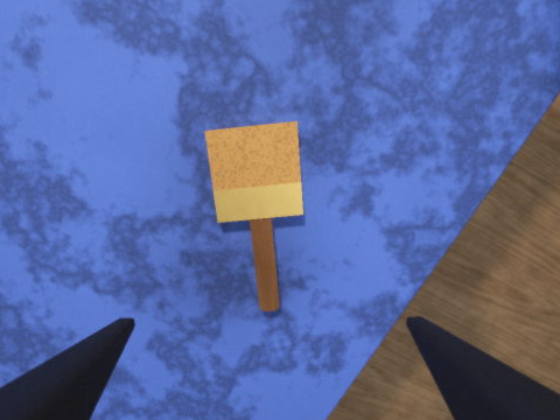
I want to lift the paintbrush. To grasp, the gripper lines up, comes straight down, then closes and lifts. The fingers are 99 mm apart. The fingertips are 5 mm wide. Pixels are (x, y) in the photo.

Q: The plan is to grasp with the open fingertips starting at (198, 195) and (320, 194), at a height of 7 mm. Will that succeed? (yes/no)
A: yes
